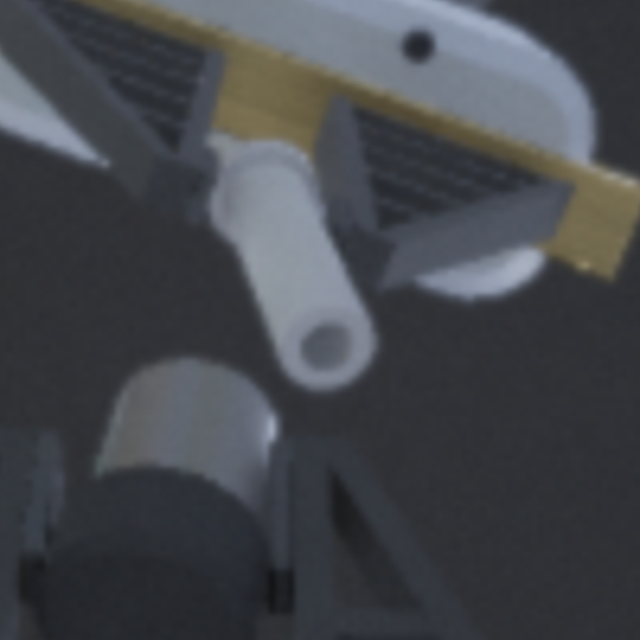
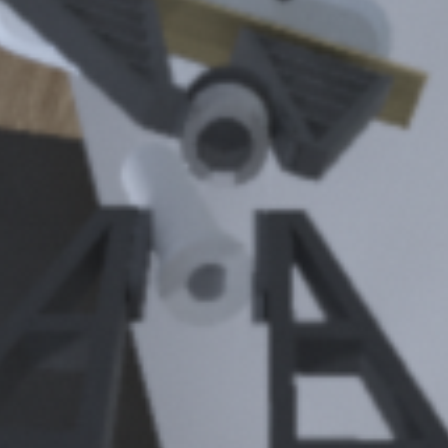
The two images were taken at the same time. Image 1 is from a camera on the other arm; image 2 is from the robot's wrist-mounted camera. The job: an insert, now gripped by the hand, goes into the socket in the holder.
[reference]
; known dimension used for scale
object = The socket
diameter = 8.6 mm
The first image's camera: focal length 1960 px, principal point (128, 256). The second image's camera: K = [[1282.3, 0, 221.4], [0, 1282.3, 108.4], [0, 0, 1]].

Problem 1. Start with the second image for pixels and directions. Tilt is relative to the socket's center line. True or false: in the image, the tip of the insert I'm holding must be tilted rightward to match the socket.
True

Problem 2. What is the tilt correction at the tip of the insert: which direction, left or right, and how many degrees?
Right, 16°

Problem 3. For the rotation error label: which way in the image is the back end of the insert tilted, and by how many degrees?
Right, 16°

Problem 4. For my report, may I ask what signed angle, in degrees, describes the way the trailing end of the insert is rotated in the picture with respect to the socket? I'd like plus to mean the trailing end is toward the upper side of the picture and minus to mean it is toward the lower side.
-9°

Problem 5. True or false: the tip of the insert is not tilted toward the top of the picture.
False

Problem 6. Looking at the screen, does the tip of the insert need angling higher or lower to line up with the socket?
Lower

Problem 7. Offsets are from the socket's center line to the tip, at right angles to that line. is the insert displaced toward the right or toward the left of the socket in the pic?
toward the left

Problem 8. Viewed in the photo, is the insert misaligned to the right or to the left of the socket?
Left

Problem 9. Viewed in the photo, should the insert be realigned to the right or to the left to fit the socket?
Right
